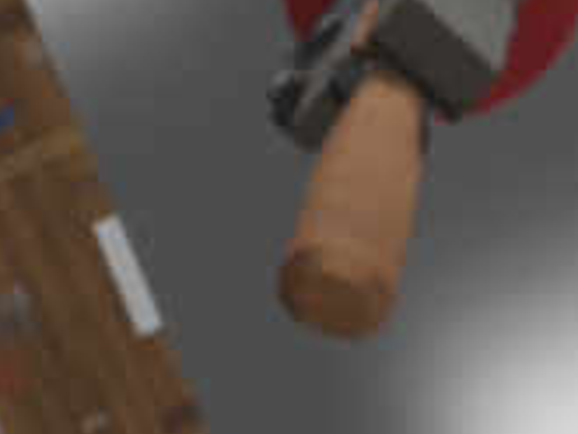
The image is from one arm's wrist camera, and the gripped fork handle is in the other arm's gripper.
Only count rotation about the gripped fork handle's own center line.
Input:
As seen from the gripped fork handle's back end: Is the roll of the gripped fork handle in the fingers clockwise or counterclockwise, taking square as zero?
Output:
clockwise
